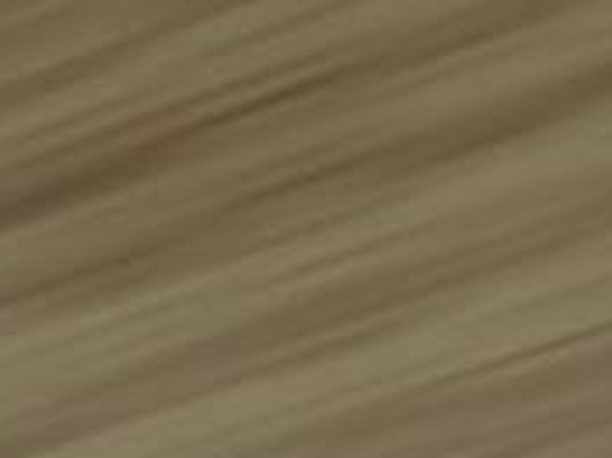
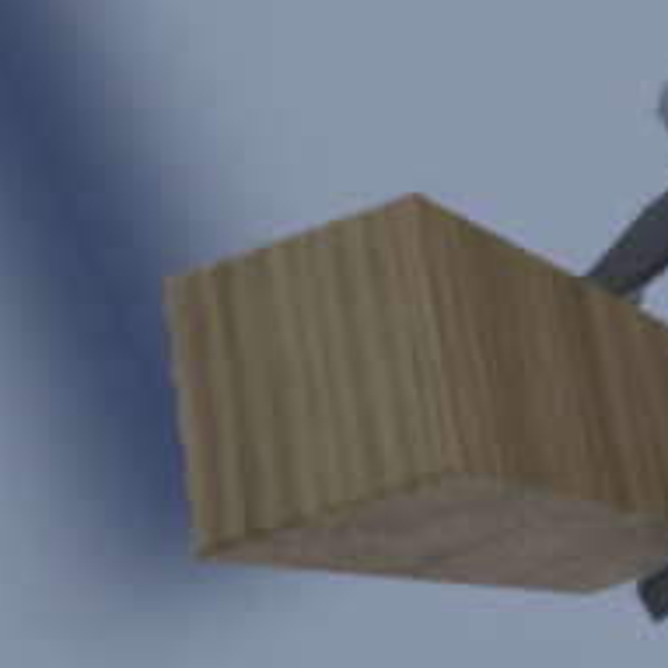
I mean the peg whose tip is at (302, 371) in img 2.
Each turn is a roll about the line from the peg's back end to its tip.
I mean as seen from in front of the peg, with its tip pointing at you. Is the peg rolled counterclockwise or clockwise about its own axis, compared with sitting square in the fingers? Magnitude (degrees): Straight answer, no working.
19° clockwise
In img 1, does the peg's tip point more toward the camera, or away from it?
Away
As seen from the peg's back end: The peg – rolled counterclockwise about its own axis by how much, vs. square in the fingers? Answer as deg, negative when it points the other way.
19
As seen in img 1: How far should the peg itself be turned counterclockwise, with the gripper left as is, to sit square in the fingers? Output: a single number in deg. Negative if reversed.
-19
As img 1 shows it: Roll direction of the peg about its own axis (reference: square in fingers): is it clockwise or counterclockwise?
Counterclockwise
